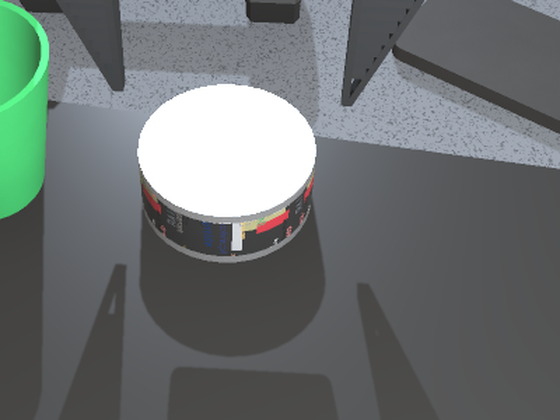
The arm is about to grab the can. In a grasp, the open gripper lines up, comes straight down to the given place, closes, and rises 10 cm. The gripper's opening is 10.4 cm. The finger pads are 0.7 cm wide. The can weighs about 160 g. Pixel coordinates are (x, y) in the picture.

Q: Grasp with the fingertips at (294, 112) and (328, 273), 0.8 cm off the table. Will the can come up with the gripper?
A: No
